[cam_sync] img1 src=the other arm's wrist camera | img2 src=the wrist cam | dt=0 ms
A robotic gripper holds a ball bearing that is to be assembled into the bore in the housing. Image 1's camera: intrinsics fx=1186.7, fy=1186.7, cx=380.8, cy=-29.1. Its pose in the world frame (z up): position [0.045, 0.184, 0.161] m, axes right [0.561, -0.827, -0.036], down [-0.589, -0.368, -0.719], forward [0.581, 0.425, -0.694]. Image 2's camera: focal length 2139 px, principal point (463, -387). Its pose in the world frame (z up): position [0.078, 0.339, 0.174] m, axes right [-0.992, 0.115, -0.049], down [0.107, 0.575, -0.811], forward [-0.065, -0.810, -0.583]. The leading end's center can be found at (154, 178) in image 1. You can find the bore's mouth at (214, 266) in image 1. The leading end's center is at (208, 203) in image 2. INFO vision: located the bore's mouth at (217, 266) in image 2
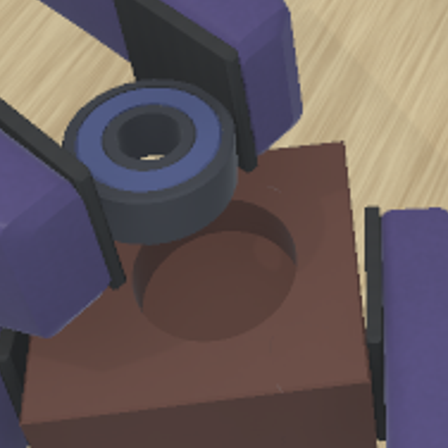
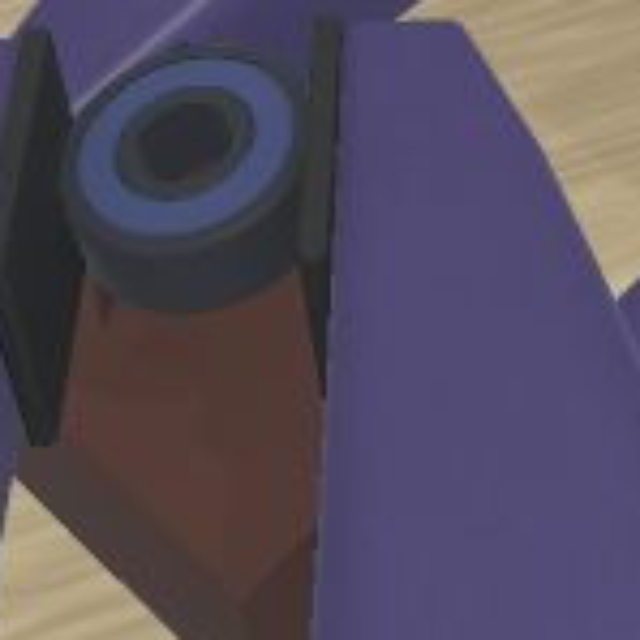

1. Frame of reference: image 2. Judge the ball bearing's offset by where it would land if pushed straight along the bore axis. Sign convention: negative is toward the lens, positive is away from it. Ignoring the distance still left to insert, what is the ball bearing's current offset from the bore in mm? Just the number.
-5

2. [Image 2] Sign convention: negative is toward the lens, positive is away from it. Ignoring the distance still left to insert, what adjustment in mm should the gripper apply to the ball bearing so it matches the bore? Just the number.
5

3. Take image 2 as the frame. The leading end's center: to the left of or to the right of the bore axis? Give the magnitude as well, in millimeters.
0 mm

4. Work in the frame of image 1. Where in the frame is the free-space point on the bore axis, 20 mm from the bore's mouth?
(186, 149)

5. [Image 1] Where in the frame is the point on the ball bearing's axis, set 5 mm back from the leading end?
(150, 144)

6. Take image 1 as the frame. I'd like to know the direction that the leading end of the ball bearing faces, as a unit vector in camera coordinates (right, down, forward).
[-0.04, 0.79, 0.62]

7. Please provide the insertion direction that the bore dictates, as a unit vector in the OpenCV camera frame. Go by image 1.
[0.04, 0.73, 0.68]

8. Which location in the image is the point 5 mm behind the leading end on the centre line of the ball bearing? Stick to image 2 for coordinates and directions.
(189, 154)

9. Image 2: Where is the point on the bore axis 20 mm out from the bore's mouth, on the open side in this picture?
(178, 75)

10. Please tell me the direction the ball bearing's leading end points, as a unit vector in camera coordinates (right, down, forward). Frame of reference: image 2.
[0.18, 0.80, 0.58]

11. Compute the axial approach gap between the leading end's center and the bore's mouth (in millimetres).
13 mm

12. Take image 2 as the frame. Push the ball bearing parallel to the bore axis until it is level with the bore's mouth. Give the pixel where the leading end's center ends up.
(233, 324)

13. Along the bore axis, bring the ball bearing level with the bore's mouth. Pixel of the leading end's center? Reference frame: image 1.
(174, 251)

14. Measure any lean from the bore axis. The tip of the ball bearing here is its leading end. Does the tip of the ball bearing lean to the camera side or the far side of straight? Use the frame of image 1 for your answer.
It leans to the camera side, by 3°.

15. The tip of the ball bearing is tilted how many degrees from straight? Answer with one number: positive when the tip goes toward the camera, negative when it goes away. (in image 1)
+3°
